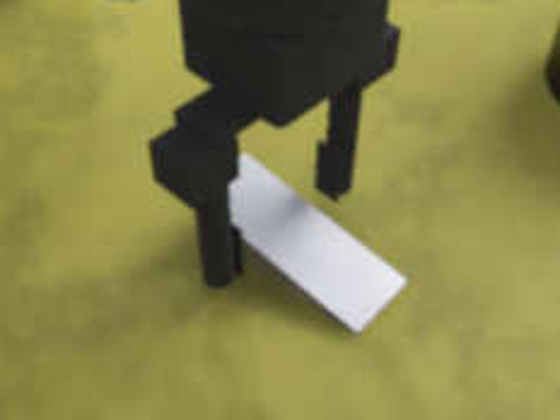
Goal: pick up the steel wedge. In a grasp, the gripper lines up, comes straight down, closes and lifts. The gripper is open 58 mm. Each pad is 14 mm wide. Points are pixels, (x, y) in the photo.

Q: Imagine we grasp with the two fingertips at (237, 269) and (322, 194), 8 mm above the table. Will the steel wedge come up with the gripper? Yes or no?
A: Yes
